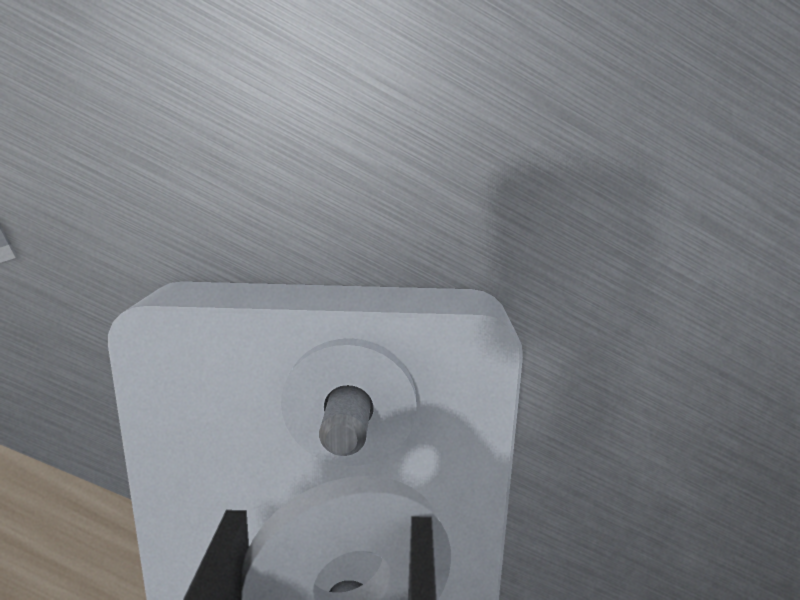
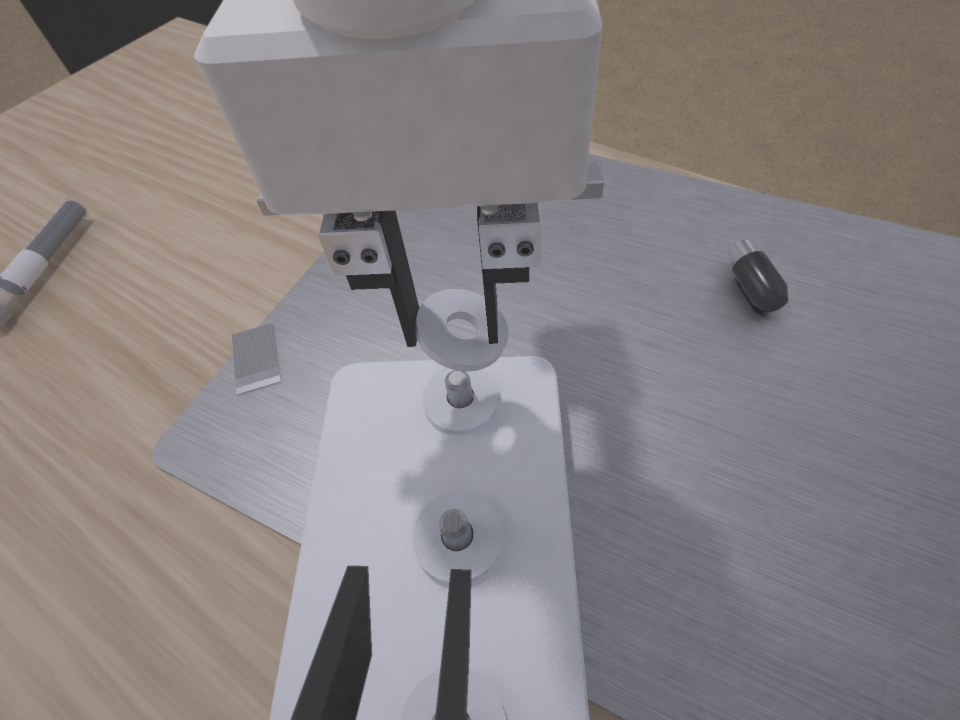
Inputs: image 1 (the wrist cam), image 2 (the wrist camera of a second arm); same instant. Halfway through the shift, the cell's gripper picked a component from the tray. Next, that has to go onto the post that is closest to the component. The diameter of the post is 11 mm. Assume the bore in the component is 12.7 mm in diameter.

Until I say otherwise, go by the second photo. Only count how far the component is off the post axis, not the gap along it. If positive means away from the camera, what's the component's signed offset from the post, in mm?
-3 mm
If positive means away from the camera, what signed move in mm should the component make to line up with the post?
+3 mm
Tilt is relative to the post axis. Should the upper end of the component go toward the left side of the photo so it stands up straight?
Yes
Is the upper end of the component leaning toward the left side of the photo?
No
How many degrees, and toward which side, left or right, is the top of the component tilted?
18 degrees, right
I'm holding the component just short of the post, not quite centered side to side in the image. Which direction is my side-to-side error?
Rightward.
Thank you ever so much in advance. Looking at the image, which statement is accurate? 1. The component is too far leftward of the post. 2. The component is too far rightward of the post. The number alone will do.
2
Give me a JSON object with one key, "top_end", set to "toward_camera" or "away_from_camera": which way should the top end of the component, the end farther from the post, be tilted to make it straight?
{"top_end": "away_from_camera"}
